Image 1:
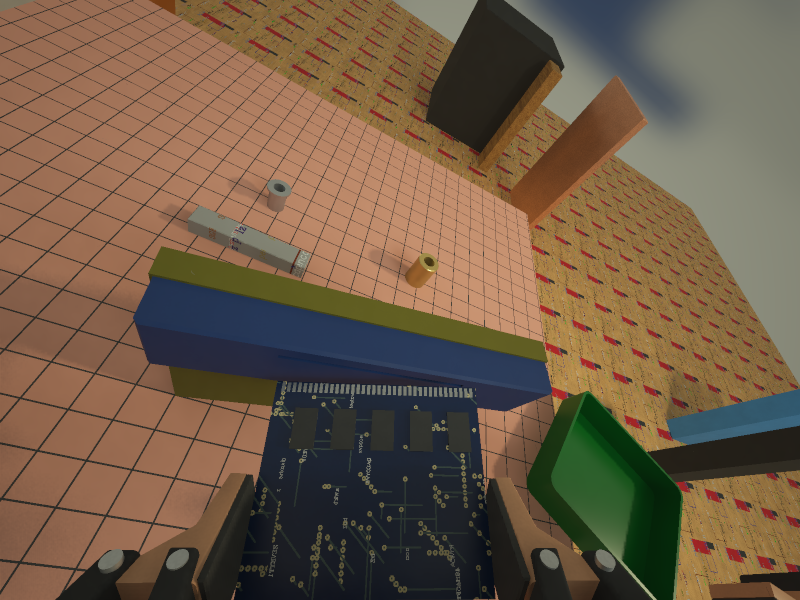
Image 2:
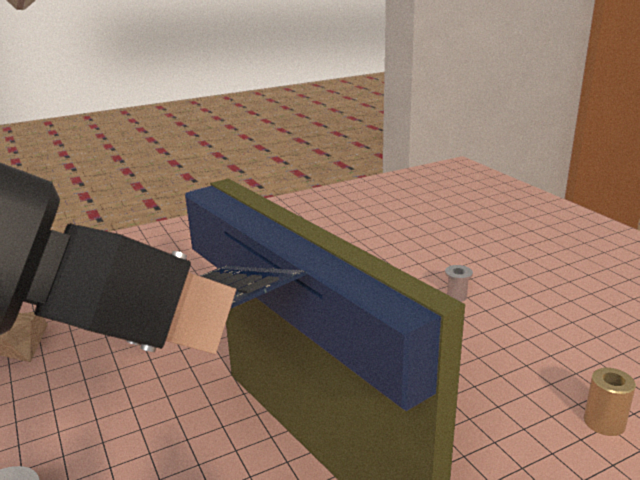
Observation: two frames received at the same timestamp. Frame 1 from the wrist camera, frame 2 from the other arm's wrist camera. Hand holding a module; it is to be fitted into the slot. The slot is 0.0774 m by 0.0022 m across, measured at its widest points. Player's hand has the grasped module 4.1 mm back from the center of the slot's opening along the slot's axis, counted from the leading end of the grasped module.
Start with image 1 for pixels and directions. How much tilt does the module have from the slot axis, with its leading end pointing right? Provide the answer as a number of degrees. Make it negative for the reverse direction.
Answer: 1
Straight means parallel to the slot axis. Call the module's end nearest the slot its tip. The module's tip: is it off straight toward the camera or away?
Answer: Toward, by 3°.
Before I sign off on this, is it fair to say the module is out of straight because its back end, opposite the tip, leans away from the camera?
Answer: Yes
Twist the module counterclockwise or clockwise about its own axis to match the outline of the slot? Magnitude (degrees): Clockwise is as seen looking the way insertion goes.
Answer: Clockwise, 22°
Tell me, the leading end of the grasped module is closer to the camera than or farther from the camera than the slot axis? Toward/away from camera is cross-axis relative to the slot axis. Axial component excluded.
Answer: Farther
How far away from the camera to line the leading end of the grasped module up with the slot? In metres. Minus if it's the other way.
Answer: -0.002
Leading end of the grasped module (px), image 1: [378, 384]
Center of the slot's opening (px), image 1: [380, 373]
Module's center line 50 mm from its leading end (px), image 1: [370, 539]
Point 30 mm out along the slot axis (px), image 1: [379, 455]
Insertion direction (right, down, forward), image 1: [-0.02, -0.84, 0.54]
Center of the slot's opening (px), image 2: [268, 261]
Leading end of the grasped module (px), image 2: [260, 269]
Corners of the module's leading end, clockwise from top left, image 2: [225, 265], [303, 270], [304, 274], [226, 268]
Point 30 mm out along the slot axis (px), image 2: [206, 284]
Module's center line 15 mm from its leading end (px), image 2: [230, 282]
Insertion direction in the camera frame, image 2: [0.80, -0.28, 0.53]
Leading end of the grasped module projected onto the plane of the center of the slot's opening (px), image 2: [268, 266]
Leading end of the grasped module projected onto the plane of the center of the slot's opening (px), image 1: [378, 375]
